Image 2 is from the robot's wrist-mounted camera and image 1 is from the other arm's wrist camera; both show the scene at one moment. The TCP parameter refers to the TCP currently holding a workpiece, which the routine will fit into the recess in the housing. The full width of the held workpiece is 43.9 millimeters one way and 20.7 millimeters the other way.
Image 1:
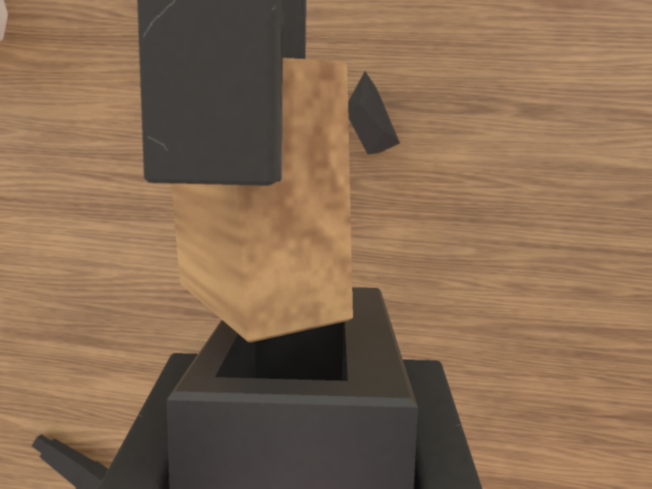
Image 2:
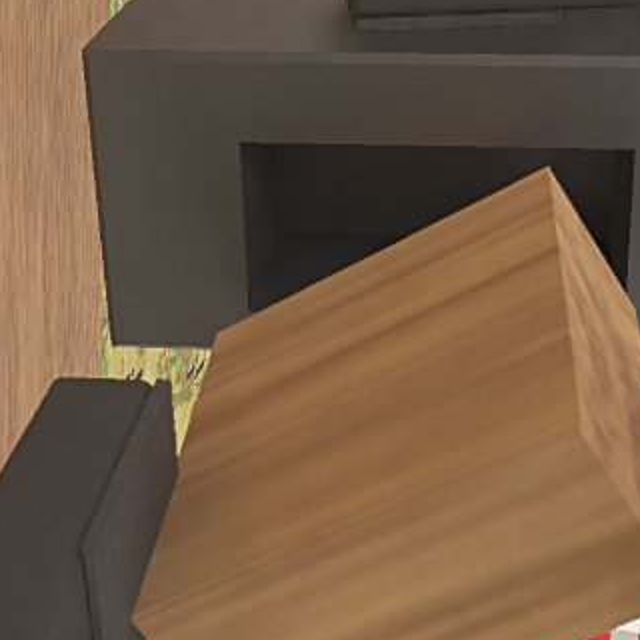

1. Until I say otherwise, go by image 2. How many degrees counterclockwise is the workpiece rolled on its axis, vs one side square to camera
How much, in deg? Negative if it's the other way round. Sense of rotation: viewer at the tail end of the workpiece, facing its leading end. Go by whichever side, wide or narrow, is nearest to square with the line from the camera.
33
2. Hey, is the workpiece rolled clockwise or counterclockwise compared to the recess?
counterclockwise
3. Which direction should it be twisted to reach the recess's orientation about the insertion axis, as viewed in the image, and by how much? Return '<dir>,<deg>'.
clockwise,30
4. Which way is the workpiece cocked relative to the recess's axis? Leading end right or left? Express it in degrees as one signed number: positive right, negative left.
-1
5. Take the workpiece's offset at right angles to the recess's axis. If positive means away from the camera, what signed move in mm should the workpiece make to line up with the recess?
-7.9 mm
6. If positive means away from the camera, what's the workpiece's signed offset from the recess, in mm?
+7.9 mm
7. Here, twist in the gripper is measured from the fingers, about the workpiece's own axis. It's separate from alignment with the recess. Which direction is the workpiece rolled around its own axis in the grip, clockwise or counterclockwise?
counterclockwise
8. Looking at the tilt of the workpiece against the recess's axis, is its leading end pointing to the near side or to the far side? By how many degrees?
near side, 3 degrees
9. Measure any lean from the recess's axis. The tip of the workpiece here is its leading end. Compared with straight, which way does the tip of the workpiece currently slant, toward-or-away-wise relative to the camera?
Toward the camera
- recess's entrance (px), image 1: [292, 333]
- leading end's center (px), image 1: [255, 301]
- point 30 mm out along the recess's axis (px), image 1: [293, 190]
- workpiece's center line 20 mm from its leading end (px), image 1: [250, 206]
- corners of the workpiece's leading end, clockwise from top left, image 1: [183, 286], [260, 274], [348, 320], [249, 342]
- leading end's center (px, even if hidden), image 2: [422, 318]
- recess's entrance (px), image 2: [434, 233]
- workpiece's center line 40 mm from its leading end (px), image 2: [409, 562]
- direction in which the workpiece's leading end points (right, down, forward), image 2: [0.06, -0.41, 0.91]
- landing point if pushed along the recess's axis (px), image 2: [425, 292]
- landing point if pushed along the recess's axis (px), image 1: [255, 330]
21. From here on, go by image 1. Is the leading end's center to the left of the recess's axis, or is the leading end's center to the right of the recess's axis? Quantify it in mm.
left, 7.7 mm
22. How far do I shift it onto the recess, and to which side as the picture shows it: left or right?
7.7 mm to the right
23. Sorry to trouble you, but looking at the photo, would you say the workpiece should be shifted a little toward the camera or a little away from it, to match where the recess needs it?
toward
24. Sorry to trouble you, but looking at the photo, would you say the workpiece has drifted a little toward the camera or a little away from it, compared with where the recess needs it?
away
